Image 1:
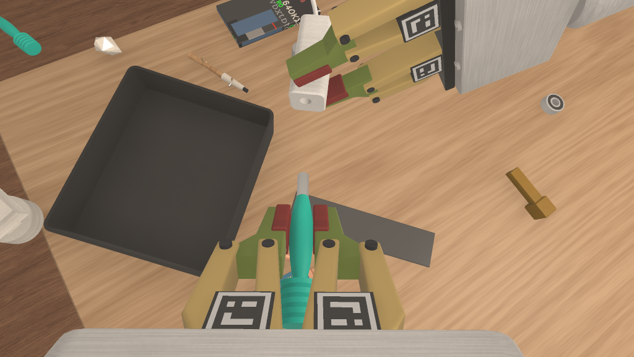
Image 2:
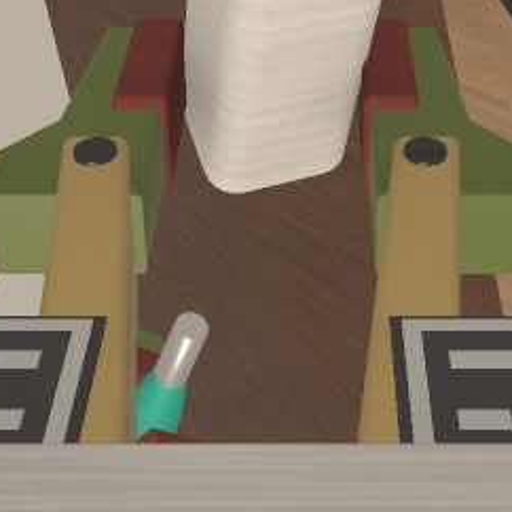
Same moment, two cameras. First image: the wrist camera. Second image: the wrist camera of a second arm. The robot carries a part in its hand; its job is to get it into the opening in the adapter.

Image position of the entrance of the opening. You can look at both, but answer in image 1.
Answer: (305, 101)

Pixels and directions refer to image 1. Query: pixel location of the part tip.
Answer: (303, 175)

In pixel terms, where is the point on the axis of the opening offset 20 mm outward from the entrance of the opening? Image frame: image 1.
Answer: (300, 134)

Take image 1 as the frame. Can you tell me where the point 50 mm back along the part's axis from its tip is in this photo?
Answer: (300, 279)

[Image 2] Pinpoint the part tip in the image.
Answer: (192, 325)

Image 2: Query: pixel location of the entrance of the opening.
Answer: (246, 124)

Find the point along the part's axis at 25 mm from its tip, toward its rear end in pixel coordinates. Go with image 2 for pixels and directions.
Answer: (149, 421)

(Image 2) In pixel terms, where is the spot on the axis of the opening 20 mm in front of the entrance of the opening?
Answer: (235, 206)

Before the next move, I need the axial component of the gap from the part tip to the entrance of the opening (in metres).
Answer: 0.0440 m

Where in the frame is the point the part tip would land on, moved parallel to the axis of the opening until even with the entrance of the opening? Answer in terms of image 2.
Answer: (211, 162)

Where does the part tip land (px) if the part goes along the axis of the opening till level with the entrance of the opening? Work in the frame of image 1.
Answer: (314, 95)

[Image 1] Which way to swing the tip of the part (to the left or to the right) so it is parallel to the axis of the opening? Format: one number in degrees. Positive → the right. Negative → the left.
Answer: 4.7

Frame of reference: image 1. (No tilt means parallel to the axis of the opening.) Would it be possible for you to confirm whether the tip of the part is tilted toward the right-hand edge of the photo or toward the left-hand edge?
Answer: It is tilted toward the left-hand edge.

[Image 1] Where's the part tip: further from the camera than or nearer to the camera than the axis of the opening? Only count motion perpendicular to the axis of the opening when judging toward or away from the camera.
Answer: nearer

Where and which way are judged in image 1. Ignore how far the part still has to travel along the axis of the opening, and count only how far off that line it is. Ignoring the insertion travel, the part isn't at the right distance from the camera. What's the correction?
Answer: Move it farther from the camera.

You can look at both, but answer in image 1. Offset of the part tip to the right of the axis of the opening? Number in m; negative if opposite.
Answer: 0.0040

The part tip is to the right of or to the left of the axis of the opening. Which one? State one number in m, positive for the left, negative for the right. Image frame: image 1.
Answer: -0.0040

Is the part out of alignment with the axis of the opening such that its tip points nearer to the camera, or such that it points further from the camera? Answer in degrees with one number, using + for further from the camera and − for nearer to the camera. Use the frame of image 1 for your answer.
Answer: 16.7

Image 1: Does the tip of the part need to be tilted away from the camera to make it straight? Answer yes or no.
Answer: no
